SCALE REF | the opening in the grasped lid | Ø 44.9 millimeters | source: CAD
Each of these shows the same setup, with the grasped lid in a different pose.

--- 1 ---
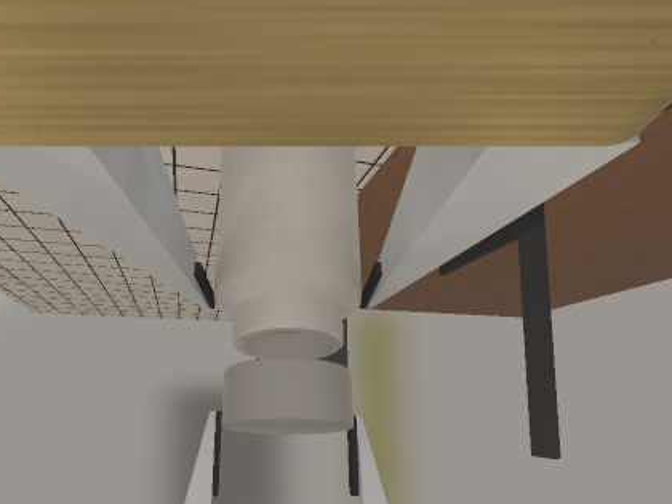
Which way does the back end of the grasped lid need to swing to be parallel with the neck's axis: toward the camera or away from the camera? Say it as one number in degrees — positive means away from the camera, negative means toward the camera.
0
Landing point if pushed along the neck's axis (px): [287, 346]

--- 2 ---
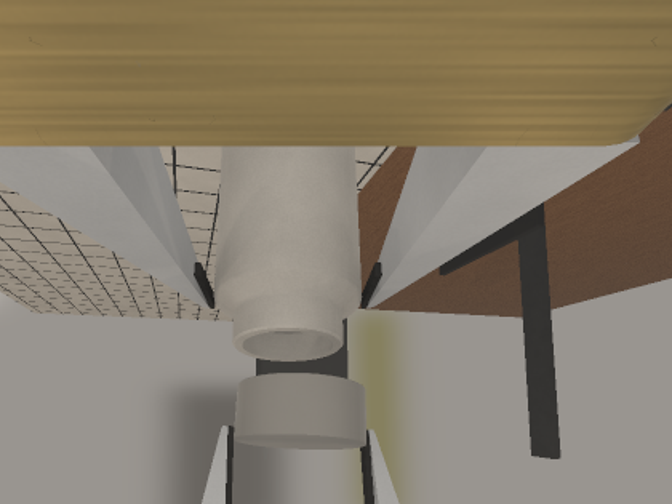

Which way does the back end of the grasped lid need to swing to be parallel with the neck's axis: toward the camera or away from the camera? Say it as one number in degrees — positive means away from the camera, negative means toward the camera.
+1
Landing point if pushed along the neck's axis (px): [301, 347]

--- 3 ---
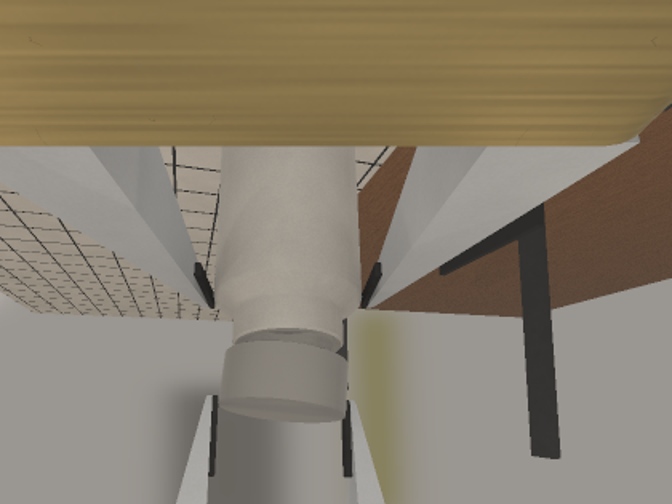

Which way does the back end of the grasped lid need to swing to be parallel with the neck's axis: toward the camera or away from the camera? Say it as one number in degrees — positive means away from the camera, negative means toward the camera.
+1
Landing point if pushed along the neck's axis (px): [286, 349]

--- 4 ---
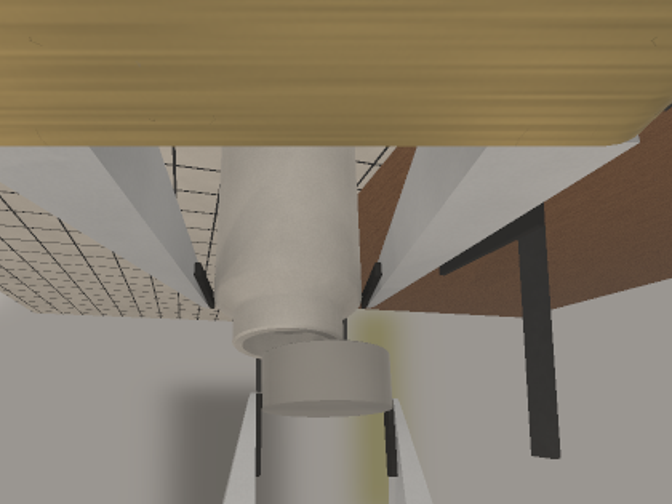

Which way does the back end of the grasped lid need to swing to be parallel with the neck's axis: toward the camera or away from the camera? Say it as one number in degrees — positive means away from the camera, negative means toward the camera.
-2
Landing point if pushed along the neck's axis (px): [324, 346]

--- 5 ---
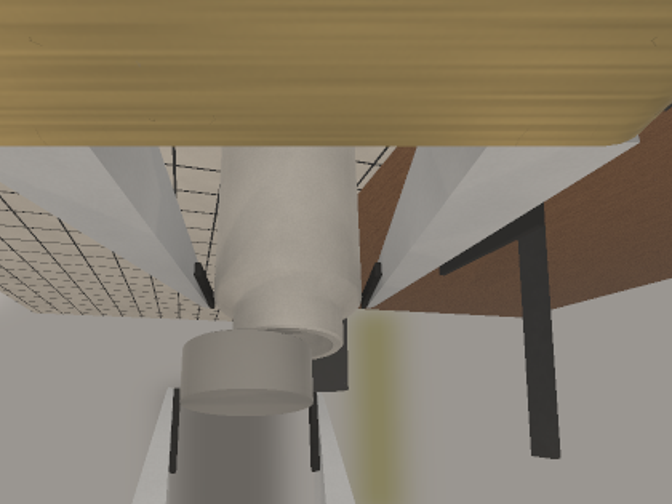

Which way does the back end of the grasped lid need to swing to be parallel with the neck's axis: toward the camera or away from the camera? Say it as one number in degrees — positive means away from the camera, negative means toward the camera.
+2
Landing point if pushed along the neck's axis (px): [248, 344]

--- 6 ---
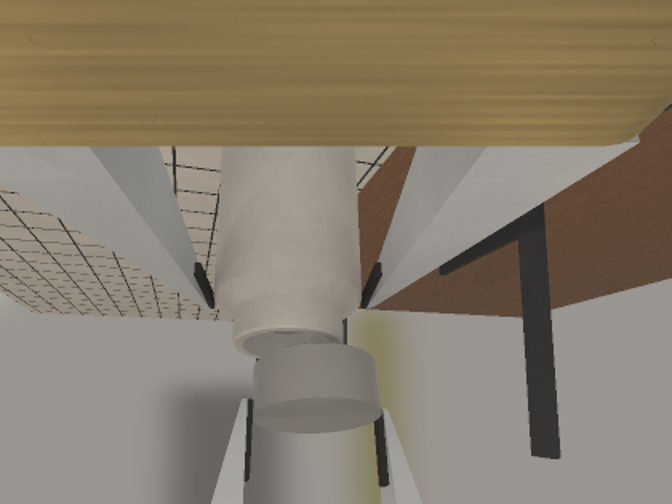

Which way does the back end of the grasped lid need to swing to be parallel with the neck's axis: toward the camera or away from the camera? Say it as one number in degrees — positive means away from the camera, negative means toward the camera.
+8
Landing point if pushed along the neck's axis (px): [313, 351]
